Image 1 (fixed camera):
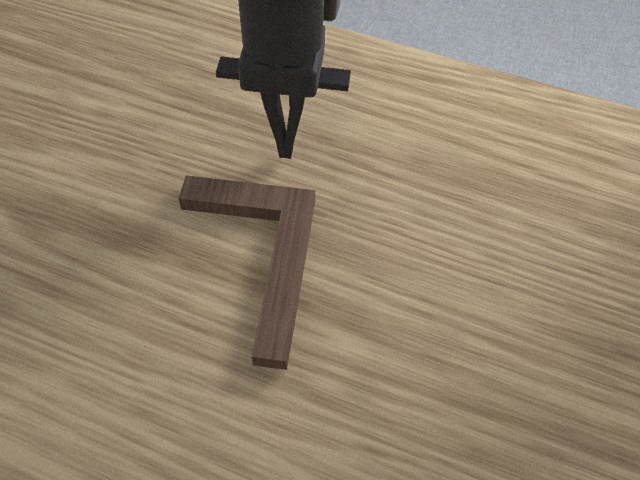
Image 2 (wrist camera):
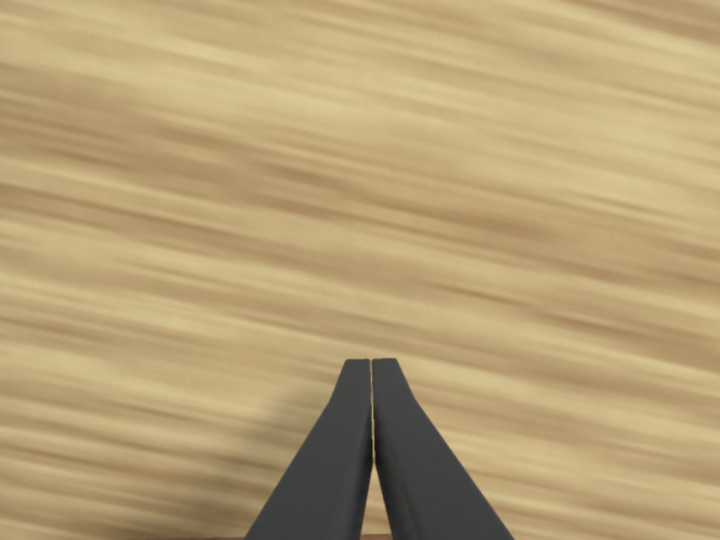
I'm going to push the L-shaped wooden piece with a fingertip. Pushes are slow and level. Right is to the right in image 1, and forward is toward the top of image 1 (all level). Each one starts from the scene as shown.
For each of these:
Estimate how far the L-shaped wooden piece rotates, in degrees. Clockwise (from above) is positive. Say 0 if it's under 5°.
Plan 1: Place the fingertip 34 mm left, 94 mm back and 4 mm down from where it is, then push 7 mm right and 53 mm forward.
6
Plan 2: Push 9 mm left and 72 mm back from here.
0
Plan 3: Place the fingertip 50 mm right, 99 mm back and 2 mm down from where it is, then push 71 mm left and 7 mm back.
17
